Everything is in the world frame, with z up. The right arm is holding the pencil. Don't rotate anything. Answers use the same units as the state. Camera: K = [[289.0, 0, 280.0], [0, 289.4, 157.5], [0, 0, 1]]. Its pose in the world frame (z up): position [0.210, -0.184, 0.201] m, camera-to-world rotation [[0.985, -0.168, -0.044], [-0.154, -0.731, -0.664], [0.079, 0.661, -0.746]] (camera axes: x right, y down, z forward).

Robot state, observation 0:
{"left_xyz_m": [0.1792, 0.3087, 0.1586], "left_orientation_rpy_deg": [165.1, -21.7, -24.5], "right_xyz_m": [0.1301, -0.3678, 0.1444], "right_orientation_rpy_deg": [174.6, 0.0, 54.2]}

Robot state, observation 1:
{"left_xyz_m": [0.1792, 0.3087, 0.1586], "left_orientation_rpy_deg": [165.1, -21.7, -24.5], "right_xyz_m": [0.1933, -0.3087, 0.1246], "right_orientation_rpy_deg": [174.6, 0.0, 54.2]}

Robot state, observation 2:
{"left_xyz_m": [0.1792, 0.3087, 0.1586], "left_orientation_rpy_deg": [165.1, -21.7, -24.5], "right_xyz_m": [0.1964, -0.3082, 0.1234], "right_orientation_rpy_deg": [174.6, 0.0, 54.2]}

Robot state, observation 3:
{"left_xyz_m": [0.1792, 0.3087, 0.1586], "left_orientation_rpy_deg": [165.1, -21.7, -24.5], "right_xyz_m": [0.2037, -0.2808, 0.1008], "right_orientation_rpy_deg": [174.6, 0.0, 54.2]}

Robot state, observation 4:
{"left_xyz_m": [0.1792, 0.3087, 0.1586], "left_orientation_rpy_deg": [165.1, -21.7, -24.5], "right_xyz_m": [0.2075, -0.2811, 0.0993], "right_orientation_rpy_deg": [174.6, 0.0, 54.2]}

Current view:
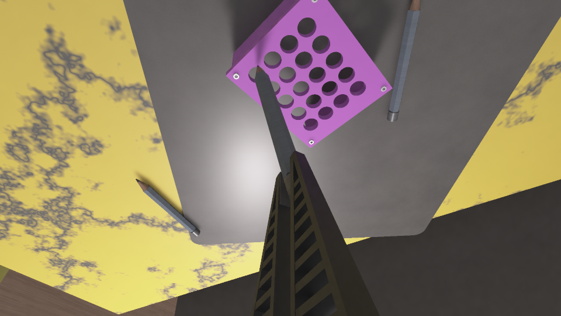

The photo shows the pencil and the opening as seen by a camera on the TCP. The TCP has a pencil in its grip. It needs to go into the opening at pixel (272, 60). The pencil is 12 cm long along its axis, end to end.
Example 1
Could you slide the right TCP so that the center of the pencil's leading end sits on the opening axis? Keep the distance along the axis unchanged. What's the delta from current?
[0.0114, 0.0021, 0.0000]
